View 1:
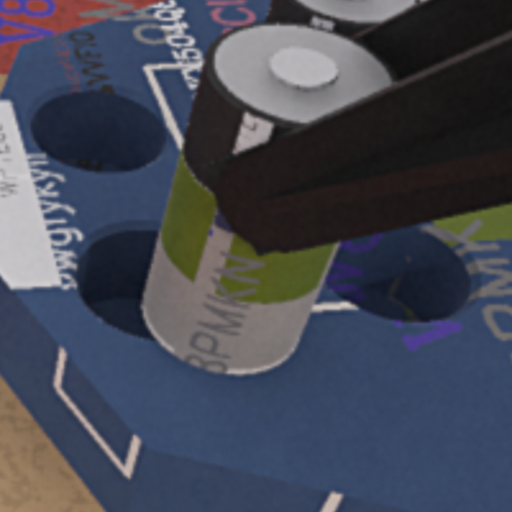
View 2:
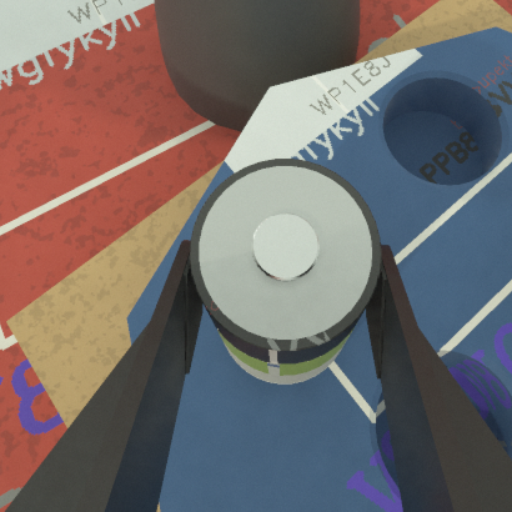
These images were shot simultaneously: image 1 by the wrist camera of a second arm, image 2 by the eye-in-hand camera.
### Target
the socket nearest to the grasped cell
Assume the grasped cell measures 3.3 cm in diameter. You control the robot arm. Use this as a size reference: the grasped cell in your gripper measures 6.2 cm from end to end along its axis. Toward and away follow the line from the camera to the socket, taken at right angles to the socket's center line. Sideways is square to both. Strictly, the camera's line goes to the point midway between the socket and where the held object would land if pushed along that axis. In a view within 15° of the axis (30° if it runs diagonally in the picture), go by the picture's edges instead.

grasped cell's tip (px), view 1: (220, 316)
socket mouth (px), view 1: (154, 277)
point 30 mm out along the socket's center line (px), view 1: (181, 171)
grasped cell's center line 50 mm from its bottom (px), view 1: (284, 124)
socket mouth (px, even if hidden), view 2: (298, 246)
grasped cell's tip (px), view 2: (284, 311)
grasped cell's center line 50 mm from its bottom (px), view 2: (285, 263)
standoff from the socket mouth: 0.9 mm
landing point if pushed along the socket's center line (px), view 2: (284, 312)
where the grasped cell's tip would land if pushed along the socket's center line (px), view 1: (219, 318)
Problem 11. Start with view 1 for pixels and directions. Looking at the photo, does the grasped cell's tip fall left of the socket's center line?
no
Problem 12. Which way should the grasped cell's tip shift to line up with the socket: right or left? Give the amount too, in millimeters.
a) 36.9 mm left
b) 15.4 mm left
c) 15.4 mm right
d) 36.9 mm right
b
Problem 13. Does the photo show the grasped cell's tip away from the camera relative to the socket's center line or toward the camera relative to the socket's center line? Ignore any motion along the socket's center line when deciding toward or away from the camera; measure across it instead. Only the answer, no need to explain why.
toward
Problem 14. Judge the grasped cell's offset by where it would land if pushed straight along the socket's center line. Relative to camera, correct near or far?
Far
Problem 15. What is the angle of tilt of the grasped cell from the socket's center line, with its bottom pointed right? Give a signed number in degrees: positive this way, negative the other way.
0
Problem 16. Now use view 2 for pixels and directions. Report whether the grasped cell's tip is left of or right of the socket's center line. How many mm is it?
left, 3.8 mm
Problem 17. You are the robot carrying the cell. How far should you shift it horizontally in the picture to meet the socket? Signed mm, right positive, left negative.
+3.8 mm
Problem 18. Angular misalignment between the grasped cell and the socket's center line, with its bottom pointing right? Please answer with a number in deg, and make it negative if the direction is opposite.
0
